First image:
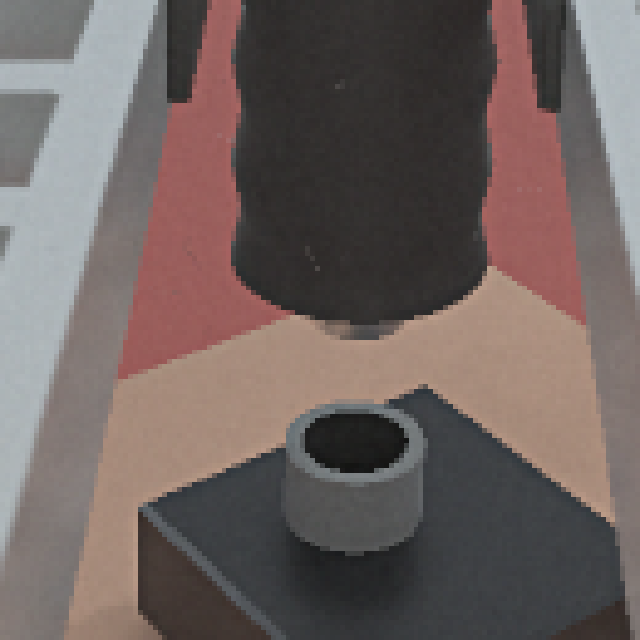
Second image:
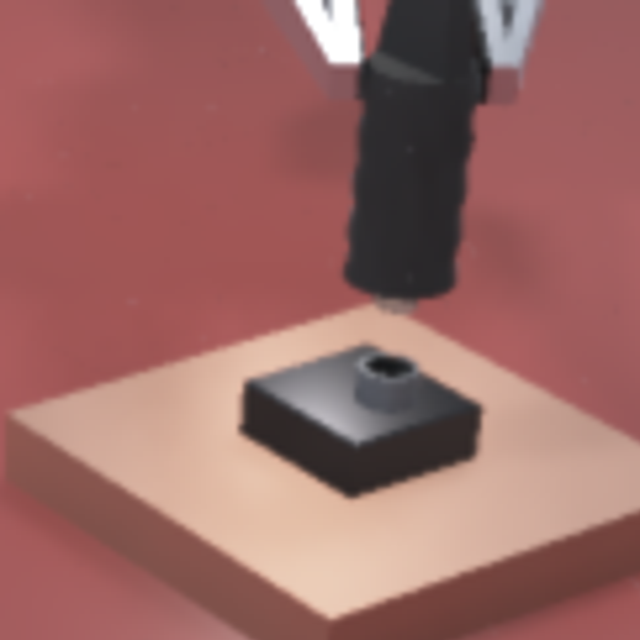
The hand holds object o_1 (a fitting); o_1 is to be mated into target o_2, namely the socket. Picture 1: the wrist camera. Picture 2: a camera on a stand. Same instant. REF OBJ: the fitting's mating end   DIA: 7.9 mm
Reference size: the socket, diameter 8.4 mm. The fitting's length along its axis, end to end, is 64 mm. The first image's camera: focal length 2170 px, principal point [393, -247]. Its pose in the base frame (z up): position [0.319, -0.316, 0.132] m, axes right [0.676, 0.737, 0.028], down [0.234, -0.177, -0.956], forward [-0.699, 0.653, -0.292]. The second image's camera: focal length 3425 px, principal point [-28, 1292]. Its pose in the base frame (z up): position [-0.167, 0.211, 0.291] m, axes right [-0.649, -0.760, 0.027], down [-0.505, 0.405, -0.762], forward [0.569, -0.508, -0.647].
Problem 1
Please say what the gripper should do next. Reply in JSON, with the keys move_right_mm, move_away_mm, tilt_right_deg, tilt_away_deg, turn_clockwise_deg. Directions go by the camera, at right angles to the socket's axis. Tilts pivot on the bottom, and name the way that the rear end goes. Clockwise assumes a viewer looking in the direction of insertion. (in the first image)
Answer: {"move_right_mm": 0.0, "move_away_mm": 0.0, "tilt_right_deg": 0, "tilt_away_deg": 0, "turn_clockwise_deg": 0}
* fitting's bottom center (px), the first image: [358, 313]
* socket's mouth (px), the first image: [355, 440]
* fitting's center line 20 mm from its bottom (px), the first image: [364, 78]
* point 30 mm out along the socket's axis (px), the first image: [364, 95]
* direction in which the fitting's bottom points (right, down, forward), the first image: [-0.03, 0.96, 0.29]
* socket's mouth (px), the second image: [389, 366]
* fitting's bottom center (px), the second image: [396, 305]
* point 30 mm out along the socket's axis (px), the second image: [408, 201]
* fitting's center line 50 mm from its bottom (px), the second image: [429, 16]
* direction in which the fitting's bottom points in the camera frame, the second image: [-0.03, 0.76, 0.65]
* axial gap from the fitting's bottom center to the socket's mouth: 11 mm
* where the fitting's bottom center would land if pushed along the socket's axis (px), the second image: [389, 366]
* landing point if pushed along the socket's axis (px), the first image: [355, 440]

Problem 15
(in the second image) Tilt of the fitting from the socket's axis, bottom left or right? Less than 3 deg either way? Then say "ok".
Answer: ok
